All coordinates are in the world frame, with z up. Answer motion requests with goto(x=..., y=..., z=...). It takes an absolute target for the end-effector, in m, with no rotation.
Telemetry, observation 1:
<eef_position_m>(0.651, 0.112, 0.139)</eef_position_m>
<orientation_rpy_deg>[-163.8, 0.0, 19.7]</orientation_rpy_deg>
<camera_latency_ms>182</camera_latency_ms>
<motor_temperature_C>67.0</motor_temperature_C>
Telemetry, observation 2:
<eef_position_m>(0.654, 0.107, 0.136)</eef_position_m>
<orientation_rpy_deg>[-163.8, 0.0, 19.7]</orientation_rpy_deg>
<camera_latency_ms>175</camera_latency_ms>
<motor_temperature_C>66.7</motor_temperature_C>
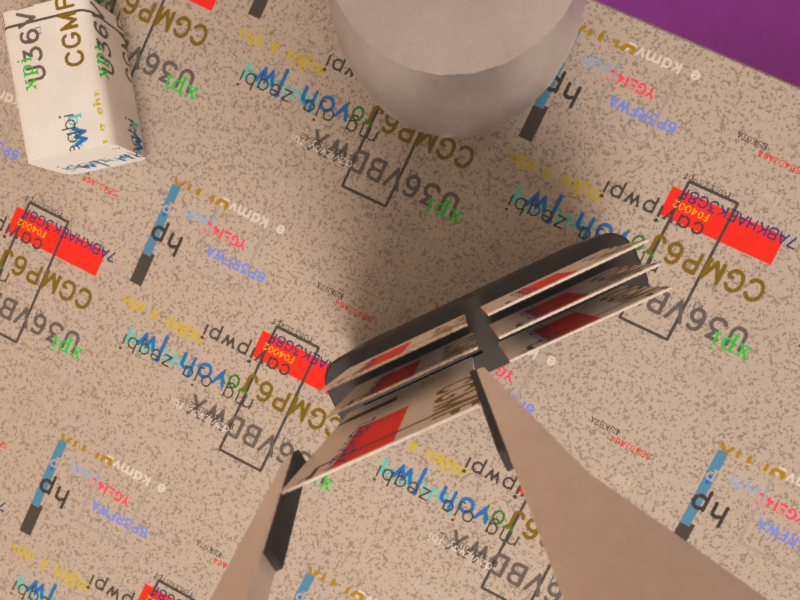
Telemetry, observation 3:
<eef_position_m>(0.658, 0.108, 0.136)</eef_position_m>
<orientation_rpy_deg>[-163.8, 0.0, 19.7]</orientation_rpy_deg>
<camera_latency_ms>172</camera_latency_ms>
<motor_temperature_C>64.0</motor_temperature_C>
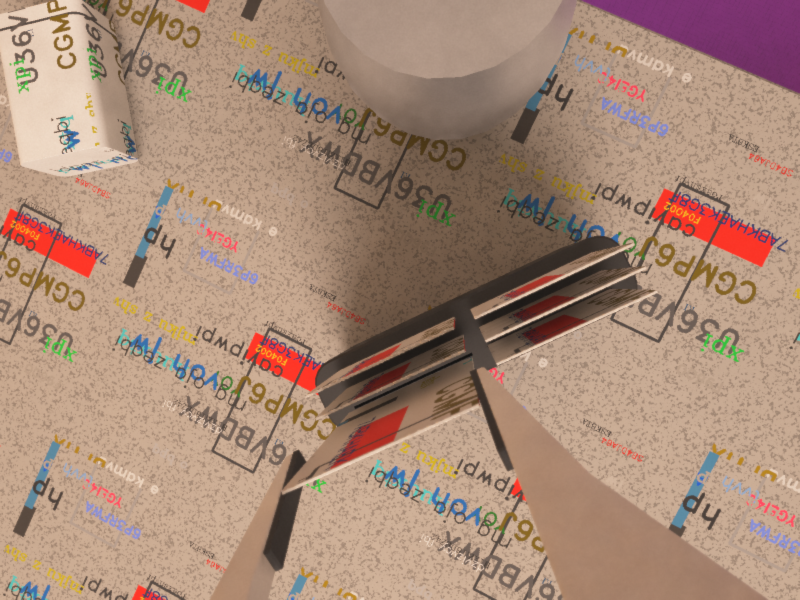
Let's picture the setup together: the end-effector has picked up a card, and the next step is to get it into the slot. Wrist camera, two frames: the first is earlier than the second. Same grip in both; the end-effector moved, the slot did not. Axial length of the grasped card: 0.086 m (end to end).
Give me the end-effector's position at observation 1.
(0.651, 0.112, 0.139)
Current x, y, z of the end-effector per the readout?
(0.658, 0.108, 0.136)
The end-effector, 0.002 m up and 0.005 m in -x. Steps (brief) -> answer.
Now at (0.658, 0.108, 0.136)
Move by (-0.005, 0.000, 0.002)
x: 0.658 - 0.005 = 0.653
y: 0.108 + 0.000 = 0.108
z: 0.136 + 0.002 = 0.138
=> goto(x=0.653, y=0.108, z=0.138)
